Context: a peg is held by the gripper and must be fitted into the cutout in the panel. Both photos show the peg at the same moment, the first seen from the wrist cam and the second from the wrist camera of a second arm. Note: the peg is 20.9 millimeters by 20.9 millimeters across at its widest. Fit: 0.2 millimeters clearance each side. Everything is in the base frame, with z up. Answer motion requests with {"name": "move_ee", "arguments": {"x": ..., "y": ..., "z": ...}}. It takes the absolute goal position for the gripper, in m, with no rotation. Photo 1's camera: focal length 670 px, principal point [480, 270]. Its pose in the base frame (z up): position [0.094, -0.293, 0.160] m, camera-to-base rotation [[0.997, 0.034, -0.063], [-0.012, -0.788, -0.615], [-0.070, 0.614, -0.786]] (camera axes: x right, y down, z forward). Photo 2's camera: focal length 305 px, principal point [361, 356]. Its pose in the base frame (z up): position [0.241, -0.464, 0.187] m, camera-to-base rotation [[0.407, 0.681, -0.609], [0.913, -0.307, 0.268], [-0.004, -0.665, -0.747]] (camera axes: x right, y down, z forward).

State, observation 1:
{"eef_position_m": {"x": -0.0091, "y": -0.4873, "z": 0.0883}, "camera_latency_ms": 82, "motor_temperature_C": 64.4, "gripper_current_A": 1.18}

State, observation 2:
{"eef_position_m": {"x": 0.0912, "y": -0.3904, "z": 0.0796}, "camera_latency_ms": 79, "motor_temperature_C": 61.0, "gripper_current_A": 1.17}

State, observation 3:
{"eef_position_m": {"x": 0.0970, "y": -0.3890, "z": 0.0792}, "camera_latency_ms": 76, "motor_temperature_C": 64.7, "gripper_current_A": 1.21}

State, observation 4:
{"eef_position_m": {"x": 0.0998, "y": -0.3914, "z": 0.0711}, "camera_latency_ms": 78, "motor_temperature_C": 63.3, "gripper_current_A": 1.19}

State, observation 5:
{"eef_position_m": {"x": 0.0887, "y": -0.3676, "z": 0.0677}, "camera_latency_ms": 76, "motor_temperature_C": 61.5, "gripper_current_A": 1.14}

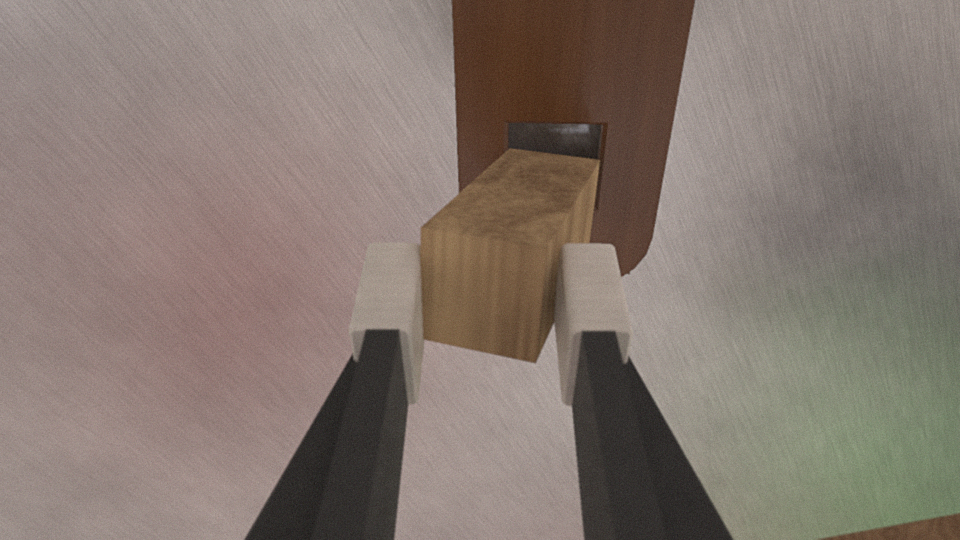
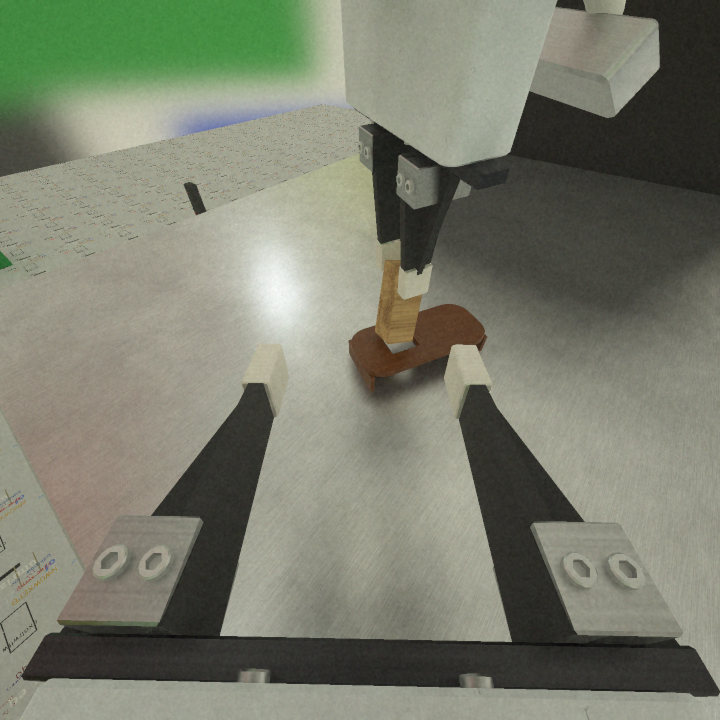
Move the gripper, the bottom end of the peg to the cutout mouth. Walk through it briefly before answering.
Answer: Now at {"x": 0.0887, "y": -0.3676, "z": 0.0677}
Move by {"x": 0.0005, "y": 0.0052, "z": -0.0050}
x: 0.0887 + 0.0005 = 0.0892
y: -0.3676 + 0.0052 = -0.3624
z: 0.0677 - 0.0050 = 0.0627
So: {"name": "move_ee", "arguments": {"x": 0.0892, "y": -0.3624, "z": 0.0627}}
